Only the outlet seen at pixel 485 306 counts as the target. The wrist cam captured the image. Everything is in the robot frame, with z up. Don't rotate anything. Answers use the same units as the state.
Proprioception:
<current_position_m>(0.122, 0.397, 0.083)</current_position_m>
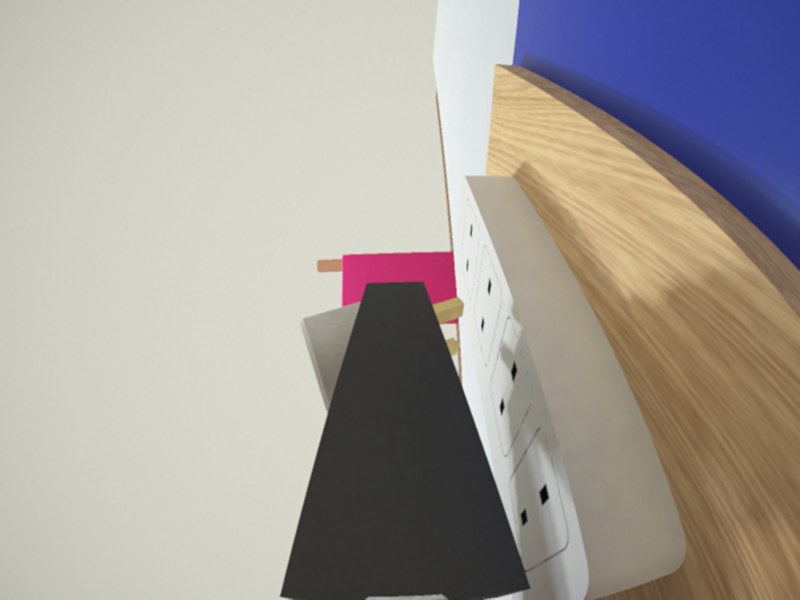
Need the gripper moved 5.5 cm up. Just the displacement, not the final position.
(0.000, 0.000, 0.055)
